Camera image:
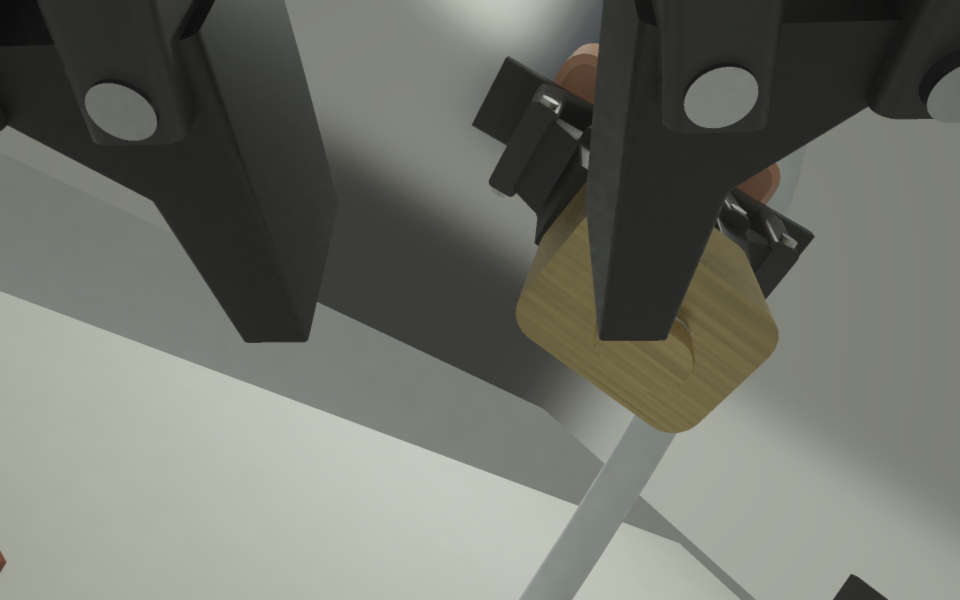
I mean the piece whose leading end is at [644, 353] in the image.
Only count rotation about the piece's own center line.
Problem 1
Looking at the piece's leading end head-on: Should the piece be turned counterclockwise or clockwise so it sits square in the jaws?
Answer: Counterclockwise
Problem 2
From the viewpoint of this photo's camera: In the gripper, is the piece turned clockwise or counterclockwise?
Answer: Clockwise
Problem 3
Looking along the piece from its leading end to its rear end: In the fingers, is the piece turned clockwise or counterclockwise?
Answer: Clockwise
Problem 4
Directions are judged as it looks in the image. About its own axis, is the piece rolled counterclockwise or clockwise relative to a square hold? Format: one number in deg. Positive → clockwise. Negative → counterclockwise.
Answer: 7
